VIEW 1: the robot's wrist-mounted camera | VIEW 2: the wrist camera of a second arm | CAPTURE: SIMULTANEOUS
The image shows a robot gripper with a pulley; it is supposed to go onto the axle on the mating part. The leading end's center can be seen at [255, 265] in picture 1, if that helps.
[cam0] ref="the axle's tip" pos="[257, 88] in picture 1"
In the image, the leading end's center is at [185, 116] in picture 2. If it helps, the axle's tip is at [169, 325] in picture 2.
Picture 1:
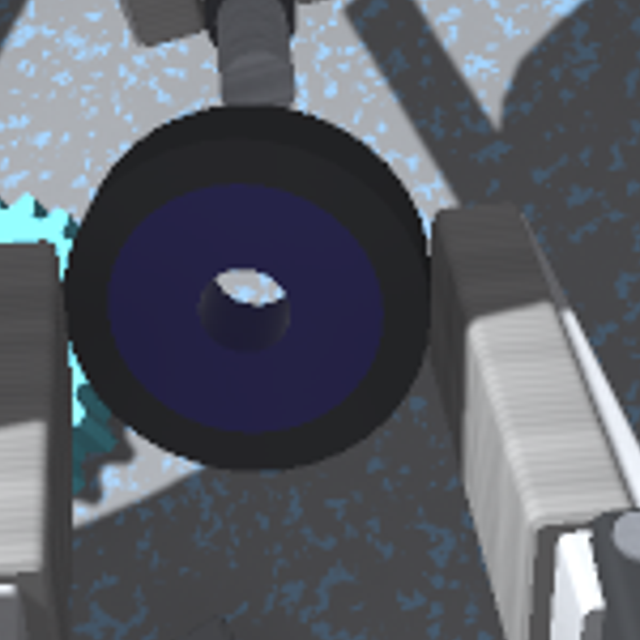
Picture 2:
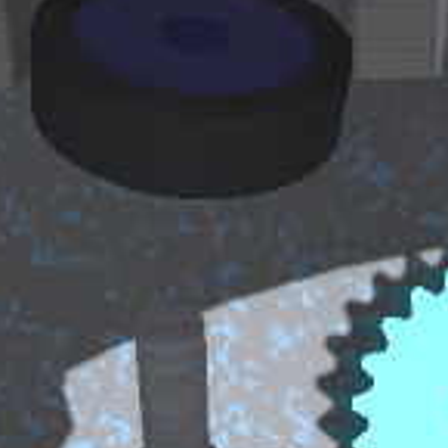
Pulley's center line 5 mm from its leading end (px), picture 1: [249, 287]
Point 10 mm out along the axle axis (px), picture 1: [261, 126]
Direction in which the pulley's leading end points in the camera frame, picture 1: [0.10, -0.33, 0.94]
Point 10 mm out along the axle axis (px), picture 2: [165, 251]
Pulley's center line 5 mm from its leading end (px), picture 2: [189, 76]
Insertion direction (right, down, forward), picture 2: [0.04, 0.80, 0.59]
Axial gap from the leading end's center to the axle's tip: 21.7 mm
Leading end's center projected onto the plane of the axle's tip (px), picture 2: [192, 280]
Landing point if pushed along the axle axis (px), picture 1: [247, 169]

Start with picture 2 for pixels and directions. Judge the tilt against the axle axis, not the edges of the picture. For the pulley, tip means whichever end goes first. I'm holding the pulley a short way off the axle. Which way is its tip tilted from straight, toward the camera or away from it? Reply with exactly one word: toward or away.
away

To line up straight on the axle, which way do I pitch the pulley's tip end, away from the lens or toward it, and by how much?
Toward the lens, 5°

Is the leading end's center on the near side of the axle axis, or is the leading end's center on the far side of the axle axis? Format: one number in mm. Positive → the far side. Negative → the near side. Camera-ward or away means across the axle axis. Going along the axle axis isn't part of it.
9.3

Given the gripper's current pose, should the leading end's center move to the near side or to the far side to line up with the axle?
Near side

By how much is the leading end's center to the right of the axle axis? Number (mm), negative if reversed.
3.0

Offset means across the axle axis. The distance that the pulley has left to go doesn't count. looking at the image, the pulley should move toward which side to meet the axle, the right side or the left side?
the left side

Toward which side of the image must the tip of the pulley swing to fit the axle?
Right

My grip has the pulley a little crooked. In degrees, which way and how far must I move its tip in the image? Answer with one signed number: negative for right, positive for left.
-7°

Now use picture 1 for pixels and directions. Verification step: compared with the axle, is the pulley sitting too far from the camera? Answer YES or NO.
YES

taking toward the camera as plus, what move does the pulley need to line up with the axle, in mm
+9.6 mm

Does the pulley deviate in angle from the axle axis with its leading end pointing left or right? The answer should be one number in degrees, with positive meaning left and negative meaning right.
-8

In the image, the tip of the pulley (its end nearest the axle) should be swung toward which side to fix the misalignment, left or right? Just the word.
left
